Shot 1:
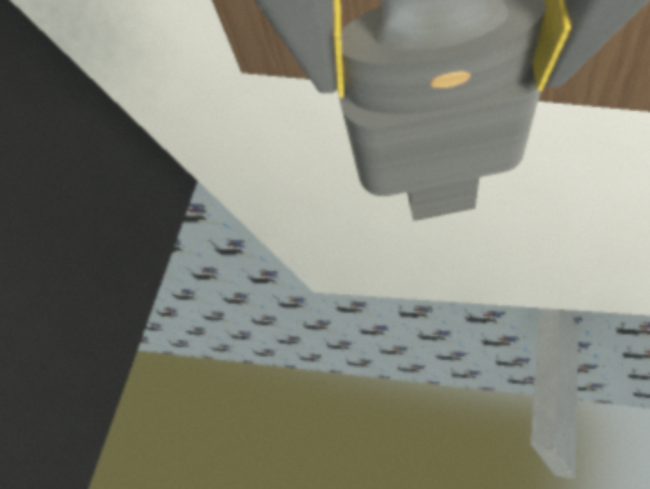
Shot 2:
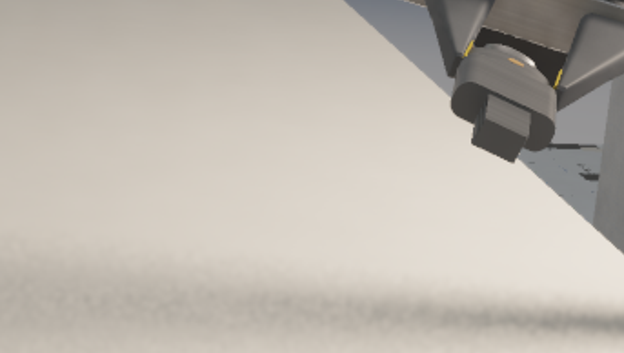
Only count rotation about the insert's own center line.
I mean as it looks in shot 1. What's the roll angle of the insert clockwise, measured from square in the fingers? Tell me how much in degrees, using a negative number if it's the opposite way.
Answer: -8.5

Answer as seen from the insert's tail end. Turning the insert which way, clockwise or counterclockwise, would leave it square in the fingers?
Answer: Clockwise
